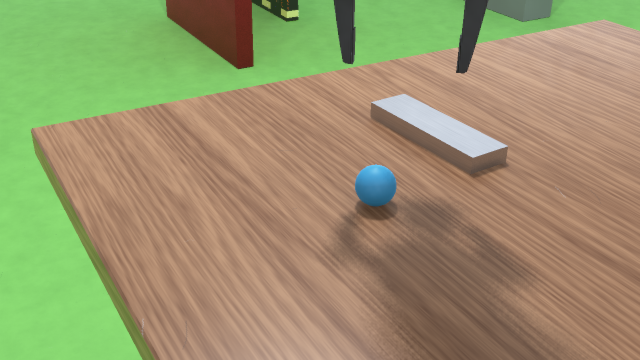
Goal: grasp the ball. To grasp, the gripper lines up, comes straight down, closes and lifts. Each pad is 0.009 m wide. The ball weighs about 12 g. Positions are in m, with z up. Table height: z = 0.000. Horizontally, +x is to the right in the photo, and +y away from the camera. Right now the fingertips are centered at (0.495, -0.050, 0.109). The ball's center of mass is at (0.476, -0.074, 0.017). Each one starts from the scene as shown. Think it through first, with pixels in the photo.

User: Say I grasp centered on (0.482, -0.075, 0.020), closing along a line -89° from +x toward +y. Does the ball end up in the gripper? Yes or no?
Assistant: Open fingertips: (379, 160) and (388, 208)
Their height above the table: 0.020 m
Way in: clear.
The fingers overlap it by 0.014 m from their tips.
Width at the pads: 0.032 m
Once gripped, the pads press on it about 15° from head-on.
Weight: about 12 g
Center of mass: (375, 185), 0.006 m horizontally from the middle of where it's gripped
The pads can hold that.
Answer: Yes

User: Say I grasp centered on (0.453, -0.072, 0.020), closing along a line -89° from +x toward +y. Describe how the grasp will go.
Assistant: Open fingertips: (345, 158) and (350, 205)
Their height above the table: 0.020 m
Way in: clear.
Between the pads: nothing. They close 0.002 m to the side of it.
Answer: The fingers miss it, and close on air.

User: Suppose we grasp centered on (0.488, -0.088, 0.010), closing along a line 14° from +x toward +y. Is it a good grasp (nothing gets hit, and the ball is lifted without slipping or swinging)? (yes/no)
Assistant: Open fingertips: (343, 207) and (439, 196)
Their height above the table: 0.010 m
Way in: clear.
The fingers overlap it by 0.018 m from their tips.
They only catch its edge, so the first finger pushes it aside.
Answer: no

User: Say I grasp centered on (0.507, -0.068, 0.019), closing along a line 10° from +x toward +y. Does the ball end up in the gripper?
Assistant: Open fingertips: (366, 183) and (461, 176)
Their height above the table: 0.019 m
Way in: a finger hits the ball at (366, 169).
Answer: No

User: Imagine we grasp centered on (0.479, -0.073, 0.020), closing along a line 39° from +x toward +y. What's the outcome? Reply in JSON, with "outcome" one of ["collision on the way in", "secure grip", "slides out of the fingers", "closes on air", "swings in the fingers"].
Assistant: Open fingertips: (343, 196) and (415, 167)
Their height above the table: 0.020 m
Way in: clear.
The fingers overlap it by 0.014 m from their tips.
Width at the pads: 0.032 m
Once gripped, the pads press on it about 10° from head-on.
Weight: about 12 g
Center of mass: (375, 185), 0.002 m horizontally from the middle of where it's gripped
The pads can hold that.
Answer: {"outcome": "secure grip"}
